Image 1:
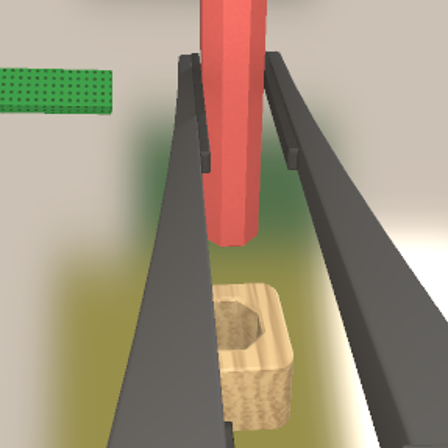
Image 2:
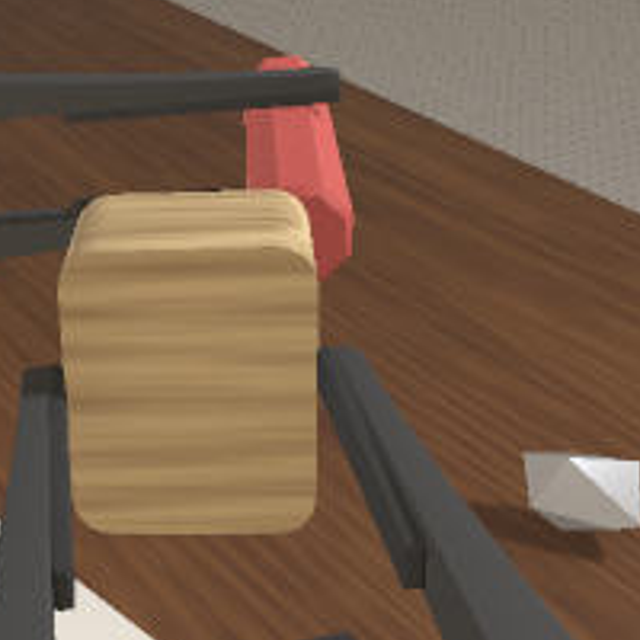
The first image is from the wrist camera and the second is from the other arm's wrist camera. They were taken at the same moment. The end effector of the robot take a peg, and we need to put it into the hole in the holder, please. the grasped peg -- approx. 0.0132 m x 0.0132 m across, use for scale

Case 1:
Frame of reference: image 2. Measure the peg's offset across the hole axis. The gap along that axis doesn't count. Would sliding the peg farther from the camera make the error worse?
No
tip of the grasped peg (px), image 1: (229, 231)
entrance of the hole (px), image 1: (228, 322)
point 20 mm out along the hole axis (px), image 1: (228, 256)
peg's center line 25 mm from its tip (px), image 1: (230, 144)
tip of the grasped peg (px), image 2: (300, 238)
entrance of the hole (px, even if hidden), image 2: (196, 300)
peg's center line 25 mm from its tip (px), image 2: (293, 179)
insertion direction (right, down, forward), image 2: [-0.13, 0.42, -0.90]
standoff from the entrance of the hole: 0.0166 m
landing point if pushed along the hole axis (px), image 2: (306, 284)
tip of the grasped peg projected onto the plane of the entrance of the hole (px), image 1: (228, 283)
